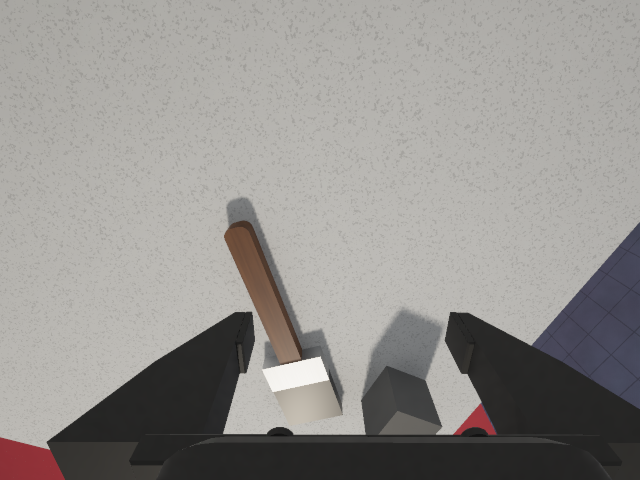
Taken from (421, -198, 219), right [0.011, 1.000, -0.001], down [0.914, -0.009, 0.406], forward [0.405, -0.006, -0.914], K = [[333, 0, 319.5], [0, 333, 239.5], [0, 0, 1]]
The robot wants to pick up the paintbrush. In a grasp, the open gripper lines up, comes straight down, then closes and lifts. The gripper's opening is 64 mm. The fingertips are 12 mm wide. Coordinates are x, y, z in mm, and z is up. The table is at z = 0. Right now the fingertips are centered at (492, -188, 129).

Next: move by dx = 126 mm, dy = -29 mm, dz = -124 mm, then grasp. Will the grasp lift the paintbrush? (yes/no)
yes

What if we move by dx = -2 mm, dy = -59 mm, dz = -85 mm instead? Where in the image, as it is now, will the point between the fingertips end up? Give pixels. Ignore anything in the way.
(233, 227)

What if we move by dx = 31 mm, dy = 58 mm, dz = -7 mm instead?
(495, 377)

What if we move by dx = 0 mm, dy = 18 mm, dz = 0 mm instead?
(404, 325)

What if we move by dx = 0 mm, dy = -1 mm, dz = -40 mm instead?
(340, 267)
